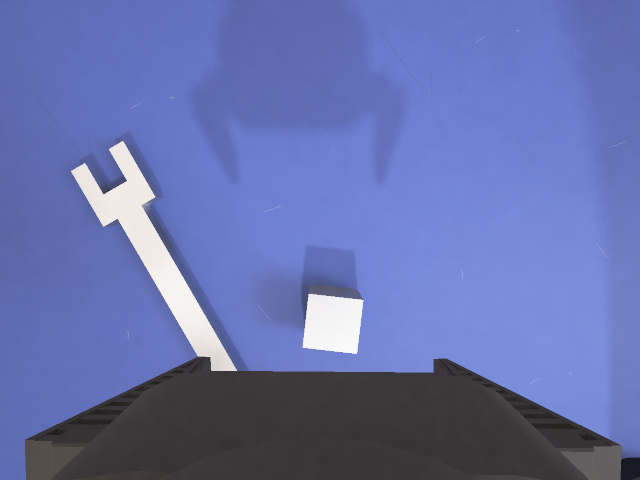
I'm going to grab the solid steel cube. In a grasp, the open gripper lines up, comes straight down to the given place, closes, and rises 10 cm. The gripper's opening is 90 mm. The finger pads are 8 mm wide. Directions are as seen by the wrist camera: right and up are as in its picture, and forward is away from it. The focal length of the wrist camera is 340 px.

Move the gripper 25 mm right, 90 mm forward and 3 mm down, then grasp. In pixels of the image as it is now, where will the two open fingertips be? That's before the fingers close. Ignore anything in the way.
(291, 320) and (425, 321)

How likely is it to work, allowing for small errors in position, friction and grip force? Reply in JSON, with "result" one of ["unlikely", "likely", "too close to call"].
{"result": "likely"}

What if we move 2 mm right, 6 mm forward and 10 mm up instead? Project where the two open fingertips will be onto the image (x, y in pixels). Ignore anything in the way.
(219, 337) and (431, 339)

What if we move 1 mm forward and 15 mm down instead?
(212, 400) and (431, 402)

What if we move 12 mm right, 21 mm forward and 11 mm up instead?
(251, 325) and (445, 326)

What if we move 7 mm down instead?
(211, 383) and (432, 385)
